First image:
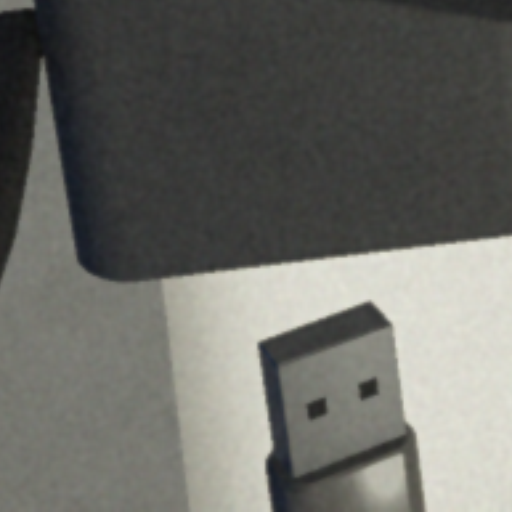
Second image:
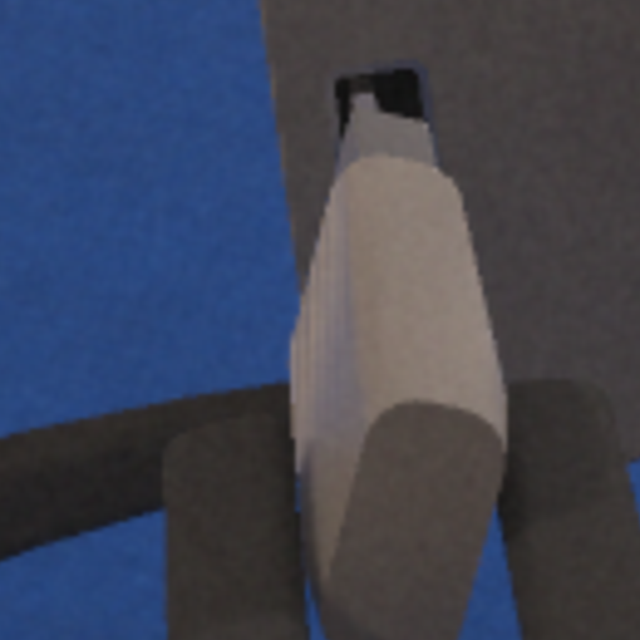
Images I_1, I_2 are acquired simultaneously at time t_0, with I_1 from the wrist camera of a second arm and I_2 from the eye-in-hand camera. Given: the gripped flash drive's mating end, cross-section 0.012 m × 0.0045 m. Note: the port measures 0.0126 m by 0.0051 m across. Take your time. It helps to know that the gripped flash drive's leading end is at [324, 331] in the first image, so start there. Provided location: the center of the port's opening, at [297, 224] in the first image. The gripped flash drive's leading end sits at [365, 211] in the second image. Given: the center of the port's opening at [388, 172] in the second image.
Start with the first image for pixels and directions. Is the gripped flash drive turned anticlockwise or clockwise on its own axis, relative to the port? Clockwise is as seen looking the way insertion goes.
clockwise
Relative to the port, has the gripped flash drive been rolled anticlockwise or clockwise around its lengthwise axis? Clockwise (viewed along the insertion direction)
clockwise
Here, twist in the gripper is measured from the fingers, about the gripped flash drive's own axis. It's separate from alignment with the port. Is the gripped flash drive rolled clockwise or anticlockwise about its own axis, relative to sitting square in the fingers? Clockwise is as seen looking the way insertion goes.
clockwise
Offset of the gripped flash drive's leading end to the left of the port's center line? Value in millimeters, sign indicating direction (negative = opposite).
-1.2
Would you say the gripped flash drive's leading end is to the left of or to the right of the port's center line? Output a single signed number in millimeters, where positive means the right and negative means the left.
1.2
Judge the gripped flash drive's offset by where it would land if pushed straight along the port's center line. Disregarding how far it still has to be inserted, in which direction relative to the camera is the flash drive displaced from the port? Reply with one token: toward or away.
toward
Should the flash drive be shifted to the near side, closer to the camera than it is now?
No
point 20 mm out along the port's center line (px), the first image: [323, 414]
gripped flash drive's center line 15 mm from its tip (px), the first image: [344, 472]
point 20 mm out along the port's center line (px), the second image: [408, 286]
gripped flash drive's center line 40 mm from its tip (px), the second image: [404, 486]
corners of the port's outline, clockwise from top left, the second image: [333, 77], [417, 66], [444, 267], [360, 278]
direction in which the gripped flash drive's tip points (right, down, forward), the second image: [0.01, -0.16, 0.99]
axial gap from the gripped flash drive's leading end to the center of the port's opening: 10.1 mm
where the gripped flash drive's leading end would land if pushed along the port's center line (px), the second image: [357, 157]
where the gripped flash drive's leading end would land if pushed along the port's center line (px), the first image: [311, 233]
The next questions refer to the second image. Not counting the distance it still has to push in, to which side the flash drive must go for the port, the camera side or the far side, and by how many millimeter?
To the far side, 1.2 mm.
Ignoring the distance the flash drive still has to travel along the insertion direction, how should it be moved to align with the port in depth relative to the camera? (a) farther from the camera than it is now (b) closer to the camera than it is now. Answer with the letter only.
a
